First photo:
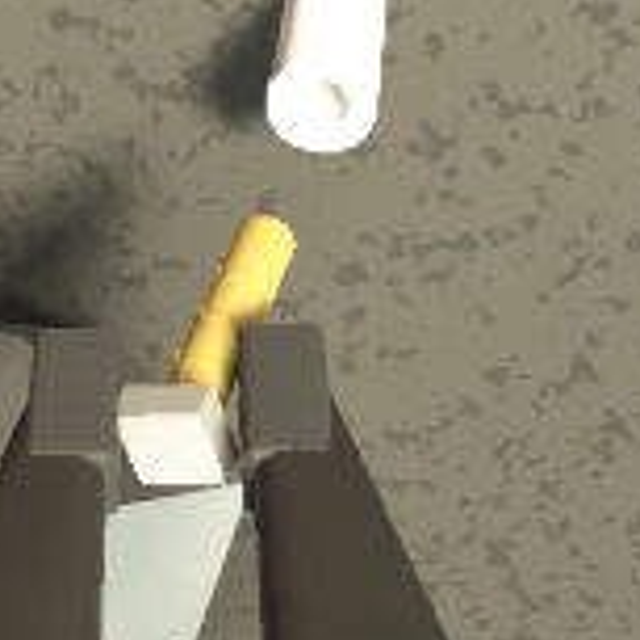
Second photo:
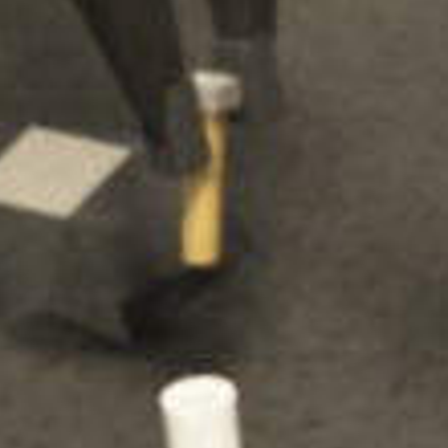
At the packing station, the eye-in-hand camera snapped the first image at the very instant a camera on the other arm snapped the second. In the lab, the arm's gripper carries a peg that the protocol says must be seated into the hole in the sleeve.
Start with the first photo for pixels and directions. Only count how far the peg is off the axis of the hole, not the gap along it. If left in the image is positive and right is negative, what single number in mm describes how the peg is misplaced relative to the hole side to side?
+3 mm
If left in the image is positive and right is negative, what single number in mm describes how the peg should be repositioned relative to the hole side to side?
-3 mm
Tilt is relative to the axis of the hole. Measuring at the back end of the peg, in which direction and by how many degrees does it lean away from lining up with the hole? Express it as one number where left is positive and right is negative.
+9.6°
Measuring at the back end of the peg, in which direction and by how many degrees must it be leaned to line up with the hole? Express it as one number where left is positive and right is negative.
-9.6°
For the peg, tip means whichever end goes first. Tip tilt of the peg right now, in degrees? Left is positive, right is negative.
-9.6°
